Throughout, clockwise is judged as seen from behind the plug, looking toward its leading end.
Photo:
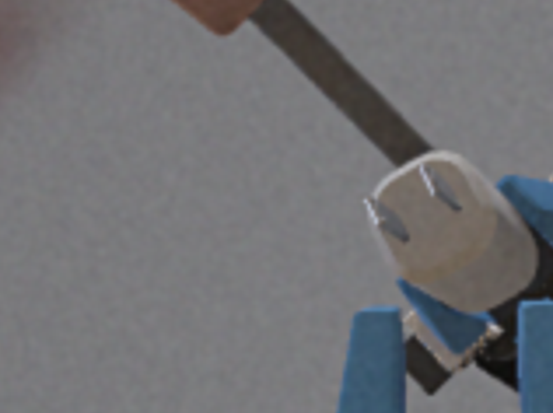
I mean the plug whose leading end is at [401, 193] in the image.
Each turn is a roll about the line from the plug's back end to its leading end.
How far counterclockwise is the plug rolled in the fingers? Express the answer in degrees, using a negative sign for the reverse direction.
15
